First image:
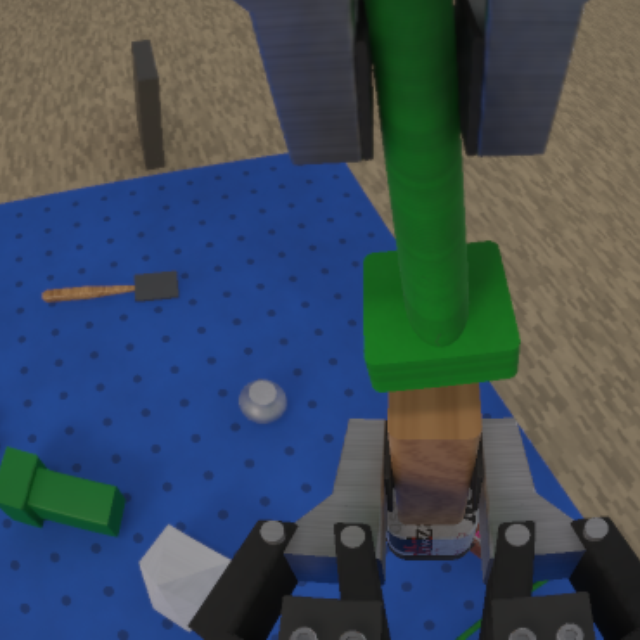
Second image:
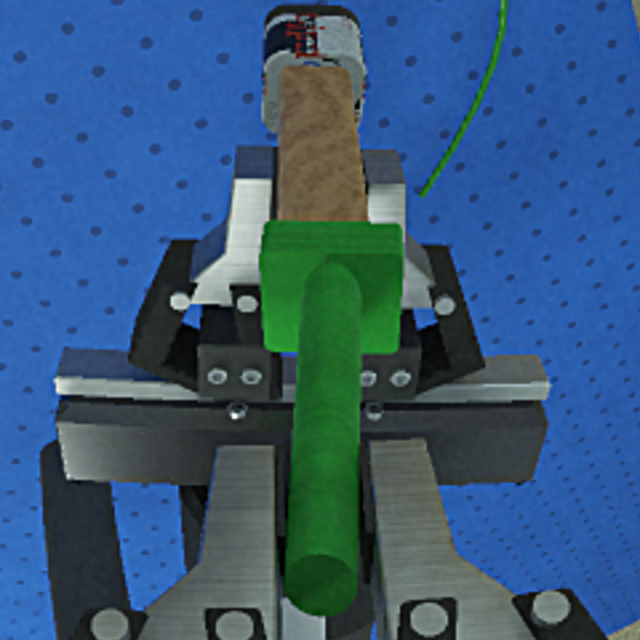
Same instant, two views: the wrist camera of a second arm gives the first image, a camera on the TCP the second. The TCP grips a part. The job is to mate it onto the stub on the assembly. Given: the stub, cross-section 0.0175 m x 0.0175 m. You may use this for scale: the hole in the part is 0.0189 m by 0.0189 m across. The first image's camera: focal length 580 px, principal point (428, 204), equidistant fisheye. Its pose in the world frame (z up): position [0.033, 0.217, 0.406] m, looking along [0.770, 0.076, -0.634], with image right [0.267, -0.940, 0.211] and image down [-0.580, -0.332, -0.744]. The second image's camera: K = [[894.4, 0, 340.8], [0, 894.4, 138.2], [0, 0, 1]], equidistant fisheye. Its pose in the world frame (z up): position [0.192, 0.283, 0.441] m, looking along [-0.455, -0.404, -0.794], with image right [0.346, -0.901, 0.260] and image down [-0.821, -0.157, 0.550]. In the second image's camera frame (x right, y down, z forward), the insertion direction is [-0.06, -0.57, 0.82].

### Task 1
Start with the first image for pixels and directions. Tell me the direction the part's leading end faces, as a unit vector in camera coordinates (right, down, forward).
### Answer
[0.07, 0.76, 0.65]
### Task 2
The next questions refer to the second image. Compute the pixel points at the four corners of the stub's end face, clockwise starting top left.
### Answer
(280, 212), (370, 214), (362, 279), (277, 277)
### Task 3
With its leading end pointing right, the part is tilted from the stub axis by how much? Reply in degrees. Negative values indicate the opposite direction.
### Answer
4
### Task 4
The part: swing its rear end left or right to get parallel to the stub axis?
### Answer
Right
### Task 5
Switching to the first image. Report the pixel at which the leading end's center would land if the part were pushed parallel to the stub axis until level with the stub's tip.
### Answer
(437, 370)
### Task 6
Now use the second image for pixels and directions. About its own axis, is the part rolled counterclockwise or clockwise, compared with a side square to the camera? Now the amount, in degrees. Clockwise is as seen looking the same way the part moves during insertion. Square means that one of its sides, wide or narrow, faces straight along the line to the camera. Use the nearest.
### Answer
Counterclockwise, 1°
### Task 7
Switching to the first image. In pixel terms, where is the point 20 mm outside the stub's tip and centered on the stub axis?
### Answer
(436, 339)
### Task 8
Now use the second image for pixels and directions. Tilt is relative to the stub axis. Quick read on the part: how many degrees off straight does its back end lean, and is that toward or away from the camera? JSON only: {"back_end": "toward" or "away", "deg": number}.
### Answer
{"back_end": "toward", "deg": 2}
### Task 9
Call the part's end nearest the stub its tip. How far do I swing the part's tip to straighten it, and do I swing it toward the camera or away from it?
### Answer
2°, toward the camera
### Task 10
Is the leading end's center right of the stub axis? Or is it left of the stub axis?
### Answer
Right
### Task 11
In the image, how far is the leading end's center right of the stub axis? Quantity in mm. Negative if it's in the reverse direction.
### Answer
1.5
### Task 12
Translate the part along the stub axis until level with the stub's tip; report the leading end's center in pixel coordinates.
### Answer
(328, 222)
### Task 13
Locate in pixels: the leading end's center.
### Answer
(332, 272)
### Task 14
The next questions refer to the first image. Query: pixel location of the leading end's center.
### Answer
(439, 329)
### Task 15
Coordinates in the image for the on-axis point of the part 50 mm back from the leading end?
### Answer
(415, 73)
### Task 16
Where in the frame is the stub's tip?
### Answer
(434, 398)
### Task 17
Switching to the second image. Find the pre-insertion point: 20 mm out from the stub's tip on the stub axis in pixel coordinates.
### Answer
(327, 320)
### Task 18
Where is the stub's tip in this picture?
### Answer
(322, 247)
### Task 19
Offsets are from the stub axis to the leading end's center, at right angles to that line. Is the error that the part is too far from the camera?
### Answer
No
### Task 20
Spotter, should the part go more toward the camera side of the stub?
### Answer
No
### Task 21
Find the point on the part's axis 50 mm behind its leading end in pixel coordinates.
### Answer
(323, 504)
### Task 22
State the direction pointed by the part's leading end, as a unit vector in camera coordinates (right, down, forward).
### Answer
[0.02, -0.55, 0.83]
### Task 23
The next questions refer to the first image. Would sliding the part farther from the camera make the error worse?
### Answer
Yes
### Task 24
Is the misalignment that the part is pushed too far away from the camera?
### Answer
Yes
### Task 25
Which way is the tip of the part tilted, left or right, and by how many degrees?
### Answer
Right, 5 degrees
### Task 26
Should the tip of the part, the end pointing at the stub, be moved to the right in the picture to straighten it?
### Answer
No
